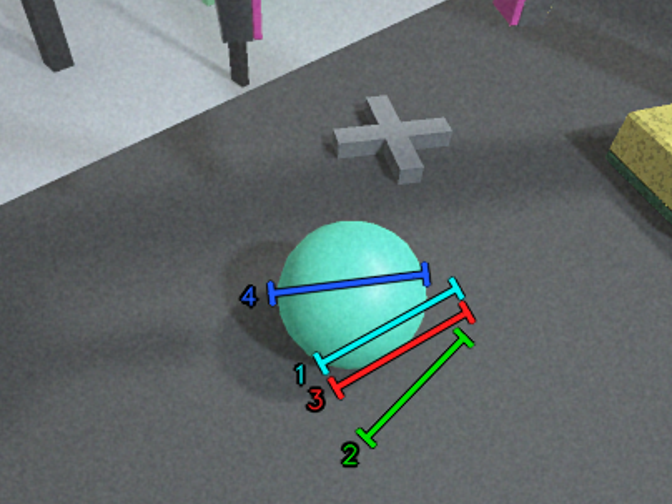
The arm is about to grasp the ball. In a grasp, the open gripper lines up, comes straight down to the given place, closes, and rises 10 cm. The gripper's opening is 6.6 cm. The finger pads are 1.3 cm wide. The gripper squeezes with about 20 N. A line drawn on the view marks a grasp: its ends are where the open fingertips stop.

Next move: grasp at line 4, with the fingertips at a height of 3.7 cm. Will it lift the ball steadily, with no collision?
Yes.
